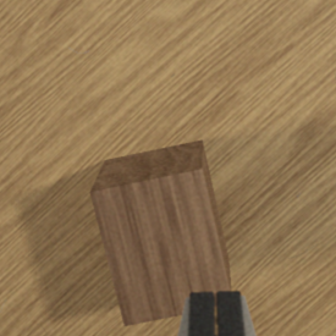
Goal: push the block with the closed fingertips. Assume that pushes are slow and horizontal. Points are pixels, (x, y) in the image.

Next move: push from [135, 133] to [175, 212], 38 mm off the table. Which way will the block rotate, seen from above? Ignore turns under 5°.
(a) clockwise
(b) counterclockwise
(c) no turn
a
